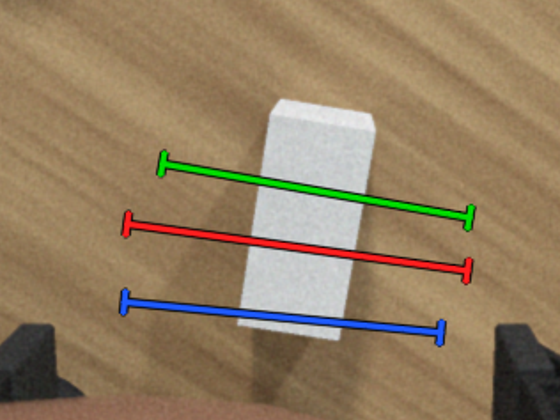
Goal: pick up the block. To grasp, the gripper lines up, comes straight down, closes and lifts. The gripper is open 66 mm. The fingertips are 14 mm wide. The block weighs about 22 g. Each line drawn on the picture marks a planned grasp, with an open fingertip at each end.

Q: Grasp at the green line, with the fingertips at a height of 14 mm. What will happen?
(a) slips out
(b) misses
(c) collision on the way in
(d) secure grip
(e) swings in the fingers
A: d
